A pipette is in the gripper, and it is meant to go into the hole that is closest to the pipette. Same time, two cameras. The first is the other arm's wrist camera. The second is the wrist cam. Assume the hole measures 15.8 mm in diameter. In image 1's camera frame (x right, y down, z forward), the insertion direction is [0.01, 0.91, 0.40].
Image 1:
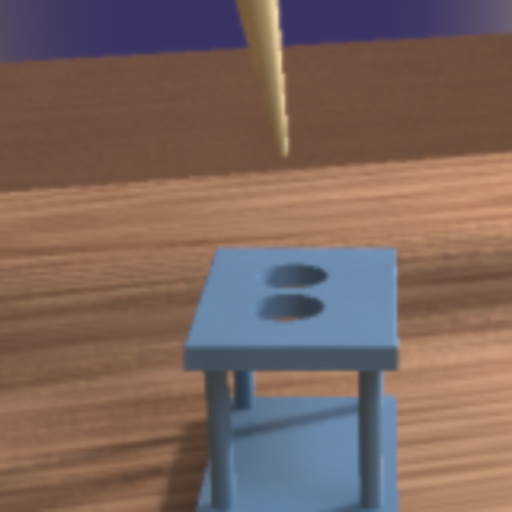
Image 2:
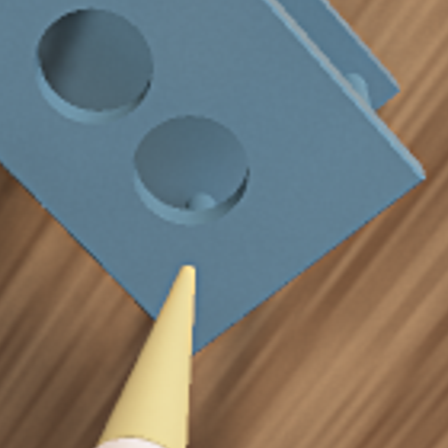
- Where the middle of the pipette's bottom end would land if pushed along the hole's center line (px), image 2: [195, 172]
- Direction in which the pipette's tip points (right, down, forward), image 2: [0.17, -0.50, 0.85]
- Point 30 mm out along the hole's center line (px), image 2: [182, 262]
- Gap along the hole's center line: 32.6 mm
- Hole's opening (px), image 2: [190, 171]
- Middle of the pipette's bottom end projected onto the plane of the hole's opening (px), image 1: [289, 308]
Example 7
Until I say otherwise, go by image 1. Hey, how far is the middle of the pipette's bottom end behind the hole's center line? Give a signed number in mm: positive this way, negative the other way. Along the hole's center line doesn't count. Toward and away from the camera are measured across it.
-0.6
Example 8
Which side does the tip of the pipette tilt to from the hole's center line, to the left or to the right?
Right
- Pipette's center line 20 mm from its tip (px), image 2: [163, 368]
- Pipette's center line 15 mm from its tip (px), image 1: [270, 81]
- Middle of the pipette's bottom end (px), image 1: [283, 155]
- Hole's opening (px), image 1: [286, 307]
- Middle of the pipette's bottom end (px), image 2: [187, 272]
